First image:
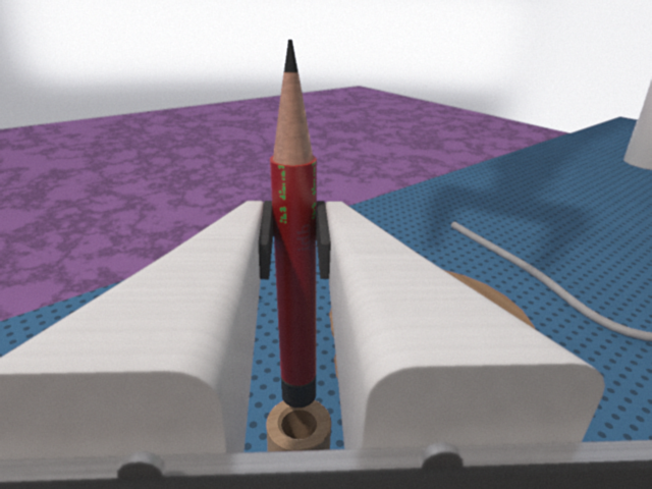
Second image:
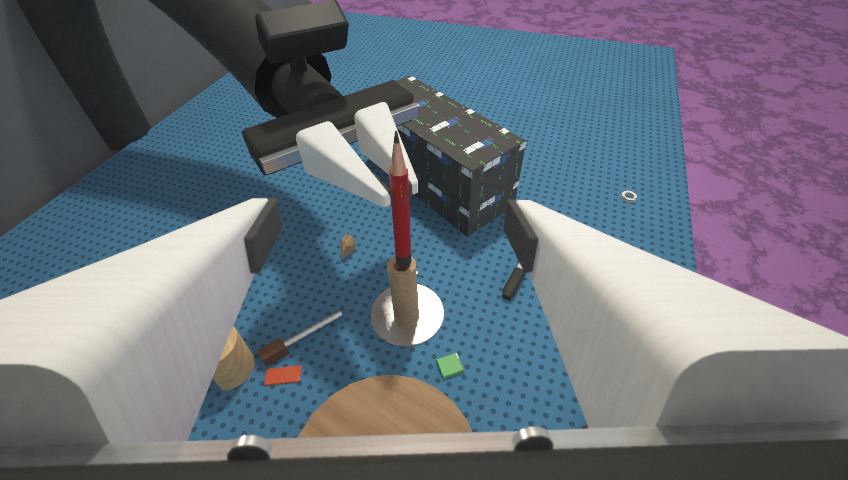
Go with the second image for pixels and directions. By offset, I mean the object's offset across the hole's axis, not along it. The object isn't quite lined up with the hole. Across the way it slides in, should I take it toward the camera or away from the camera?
away

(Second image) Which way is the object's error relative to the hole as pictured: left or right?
Right
